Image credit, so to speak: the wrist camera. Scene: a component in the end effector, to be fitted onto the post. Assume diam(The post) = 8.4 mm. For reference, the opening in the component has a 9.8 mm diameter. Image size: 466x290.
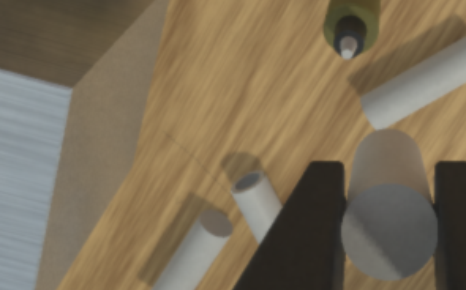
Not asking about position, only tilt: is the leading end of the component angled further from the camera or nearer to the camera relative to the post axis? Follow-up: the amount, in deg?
18 deg further

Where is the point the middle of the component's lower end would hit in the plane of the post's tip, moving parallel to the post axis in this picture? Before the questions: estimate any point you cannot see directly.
[389, 87]

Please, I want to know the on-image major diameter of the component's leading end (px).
69

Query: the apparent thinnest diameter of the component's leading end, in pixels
68

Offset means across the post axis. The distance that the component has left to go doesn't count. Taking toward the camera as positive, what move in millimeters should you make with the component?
7.6 mm

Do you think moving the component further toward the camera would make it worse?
No

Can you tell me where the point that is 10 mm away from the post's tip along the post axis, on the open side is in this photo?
[344, 71]

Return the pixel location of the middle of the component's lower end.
[387, 162]

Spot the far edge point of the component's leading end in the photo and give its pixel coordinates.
[384, 196]

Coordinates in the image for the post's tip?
[346, 54]

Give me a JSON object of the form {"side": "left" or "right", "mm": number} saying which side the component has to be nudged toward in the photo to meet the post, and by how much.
{"side": "left", "mm": 11.0}
